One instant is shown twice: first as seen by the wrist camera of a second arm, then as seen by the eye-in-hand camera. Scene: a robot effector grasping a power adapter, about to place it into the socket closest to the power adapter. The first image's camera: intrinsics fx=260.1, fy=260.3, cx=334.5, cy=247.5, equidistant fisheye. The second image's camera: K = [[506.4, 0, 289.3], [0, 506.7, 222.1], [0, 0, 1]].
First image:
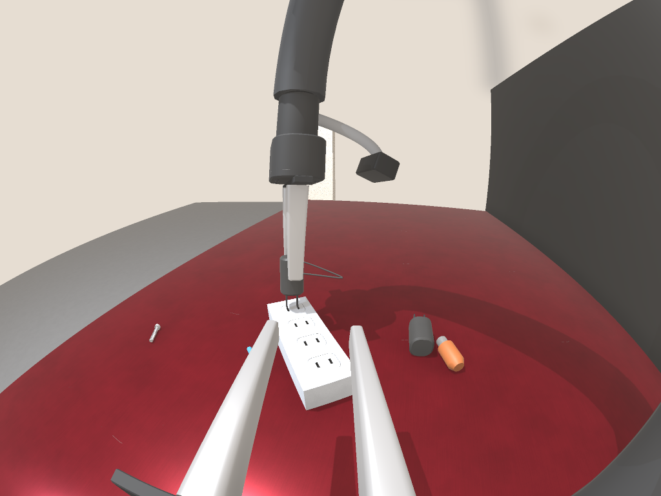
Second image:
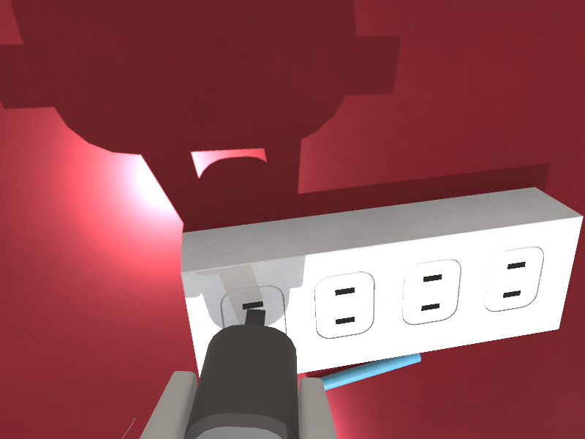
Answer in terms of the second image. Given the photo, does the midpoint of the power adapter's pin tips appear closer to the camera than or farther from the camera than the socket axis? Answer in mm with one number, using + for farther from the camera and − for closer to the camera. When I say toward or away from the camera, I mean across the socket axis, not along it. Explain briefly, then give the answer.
The second image: tip at [255, 326], socket at [254, 320]
The first image: tip at [292, 307], socket at [293, 308]
Let g be the gap along the axis, d the offset away from the second image's camera, and s the offset to the right in the second image
s ≈ -0.1 mm
In the second image it looks 2.3 mm out along the axis: 0.6 g + 0.8 d = 2.3
In the first image it looks 1.9 mm out along the axis: 0.84 g - 0.15 d - 0.52 s = 1.9
Solving: g = 2.4 mm, d = 1.1 mm
Final answer: 1.1

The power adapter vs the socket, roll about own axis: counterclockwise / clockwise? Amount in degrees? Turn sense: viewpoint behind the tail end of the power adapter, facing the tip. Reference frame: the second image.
8° clockwise

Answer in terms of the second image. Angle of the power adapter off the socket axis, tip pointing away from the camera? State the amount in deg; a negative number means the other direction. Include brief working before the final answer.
If it were straight, the power adapter would be seen about 37° from end-on
It's seen about 31° from end-on
Its tail end leans 37 - 31 = 6° closer to the camera, so its tip points farther from the camera
Final answer: 6

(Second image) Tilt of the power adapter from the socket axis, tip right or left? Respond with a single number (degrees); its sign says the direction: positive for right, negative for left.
9

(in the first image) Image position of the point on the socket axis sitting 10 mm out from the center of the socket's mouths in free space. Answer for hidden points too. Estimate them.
[292, 301]

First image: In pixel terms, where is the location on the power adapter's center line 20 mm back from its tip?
[291, 291]

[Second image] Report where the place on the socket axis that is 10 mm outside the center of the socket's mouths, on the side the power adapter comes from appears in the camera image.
[257, 338]

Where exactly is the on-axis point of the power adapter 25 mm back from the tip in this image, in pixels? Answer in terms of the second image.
[250, 371]

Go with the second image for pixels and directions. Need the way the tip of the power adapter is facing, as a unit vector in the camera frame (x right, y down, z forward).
[0.00, -0.34, 0.94]

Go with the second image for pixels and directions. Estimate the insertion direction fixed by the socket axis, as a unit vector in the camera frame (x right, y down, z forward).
[-0.17, -0.43, 0.89]

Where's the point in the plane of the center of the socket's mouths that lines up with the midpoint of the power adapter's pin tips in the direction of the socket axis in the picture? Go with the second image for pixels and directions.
[254, 322]

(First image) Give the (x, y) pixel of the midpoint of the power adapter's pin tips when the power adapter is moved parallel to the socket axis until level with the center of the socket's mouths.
[292, 308]
